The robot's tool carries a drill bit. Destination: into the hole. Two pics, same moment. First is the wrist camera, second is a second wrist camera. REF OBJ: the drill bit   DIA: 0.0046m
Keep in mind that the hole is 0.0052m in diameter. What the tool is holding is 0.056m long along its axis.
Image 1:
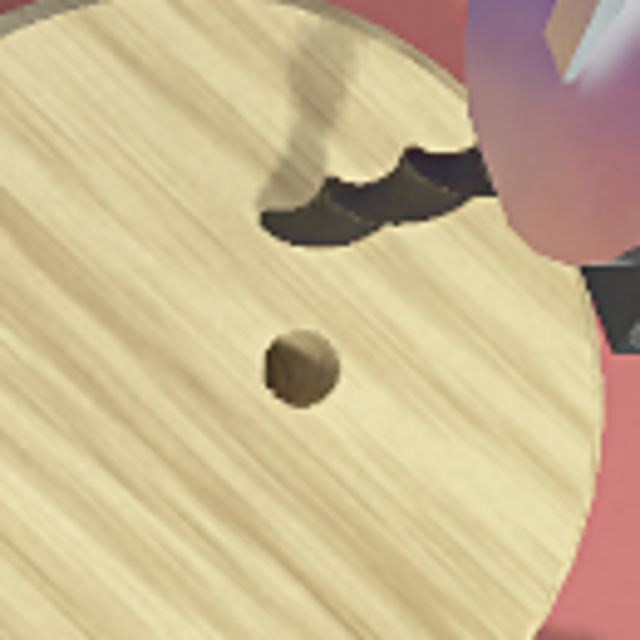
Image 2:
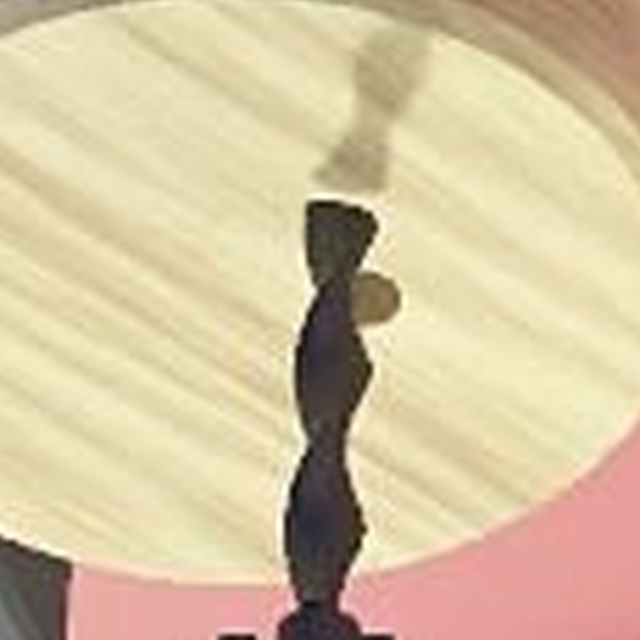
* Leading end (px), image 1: (291, 226)
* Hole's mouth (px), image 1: (302, 367)
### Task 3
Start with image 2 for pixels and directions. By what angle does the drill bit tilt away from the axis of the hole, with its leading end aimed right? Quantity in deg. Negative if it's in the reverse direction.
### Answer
2.5
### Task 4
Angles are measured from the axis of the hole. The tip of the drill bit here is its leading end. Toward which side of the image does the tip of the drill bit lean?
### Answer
Right
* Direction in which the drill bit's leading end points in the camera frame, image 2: [0.04, -0.78, 0.62]
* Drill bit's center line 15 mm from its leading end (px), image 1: (388, 193)
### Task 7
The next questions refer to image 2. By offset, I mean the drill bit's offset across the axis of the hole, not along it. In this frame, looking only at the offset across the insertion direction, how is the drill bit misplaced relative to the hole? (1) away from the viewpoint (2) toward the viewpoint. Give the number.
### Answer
2
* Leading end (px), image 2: (341, 214)
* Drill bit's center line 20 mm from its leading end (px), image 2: (328, 469)
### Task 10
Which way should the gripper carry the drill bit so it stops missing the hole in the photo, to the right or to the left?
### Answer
It should carry it to the right.
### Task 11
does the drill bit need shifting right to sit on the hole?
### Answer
yes
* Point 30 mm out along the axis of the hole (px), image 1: (542, 328)
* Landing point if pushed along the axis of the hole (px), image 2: (340, 196)
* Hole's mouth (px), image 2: (361, 300)
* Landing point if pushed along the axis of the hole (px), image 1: (281, 228)
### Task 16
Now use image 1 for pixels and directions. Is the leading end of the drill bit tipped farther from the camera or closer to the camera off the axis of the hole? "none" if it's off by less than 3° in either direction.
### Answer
none
